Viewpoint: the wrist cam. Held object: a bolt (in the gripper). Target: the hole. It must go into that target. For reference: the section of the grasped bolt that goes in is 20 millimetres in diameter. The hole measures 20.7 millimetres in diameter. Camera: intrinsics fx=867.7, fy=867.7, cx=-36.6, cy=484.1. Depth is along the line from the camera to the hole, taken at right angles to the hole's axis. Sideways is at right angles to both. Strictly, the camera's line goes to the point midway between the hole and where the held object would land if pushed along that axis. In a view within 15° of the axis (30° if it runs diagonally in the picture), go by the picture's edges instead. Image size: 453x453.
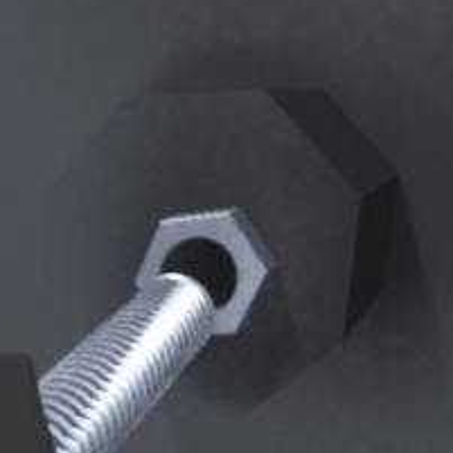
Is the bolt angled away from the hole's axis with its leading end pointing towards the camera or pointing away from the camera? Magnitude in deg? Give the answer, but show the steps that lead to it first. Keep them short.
Leading end at [175, 313]
50 mm back along its center line: [88, 403]
If it were straight, that would be at [89, 366]
The difference has a component of 21.0 px away from the camera
At about 4.61 px/mm, that's 21.0 / 4.61 = 4.6 mm
Its tail end leans asin(4.6 / 50) = 5° that way, so its leading end points towards the camera
So: towards, 5°
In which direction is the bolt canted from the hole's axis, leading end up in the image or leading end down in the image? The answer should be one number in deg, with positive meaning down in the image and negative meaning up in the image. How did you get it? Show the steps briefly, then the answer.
Leading end at [175, 313]
50 mm back along its center line: [88, 403]
If it were straight, that would be at [89, 366]
The difference has a component of 31.9 px down in the image
At about 5.16 px/mm, that's 31.9 / 5.16 = 6.2 mm
Its tail end leans asin(6.2 / 50) = 7° that way, so its leading end points up in the image
So: -7
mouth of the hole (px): [197, 277]
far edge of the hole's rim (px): [164, 297]
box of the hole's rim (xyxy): [159, 236, 237, 317]
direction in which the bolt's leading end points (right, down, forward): [0.51, -0.49, 0.70]
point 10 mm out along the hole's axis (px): [185, 284]
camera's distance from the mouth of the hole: 23.9 cm
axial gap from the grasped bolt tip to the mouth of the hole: 25.5 mm
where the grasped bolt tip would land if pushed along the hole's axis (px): [208, 293]
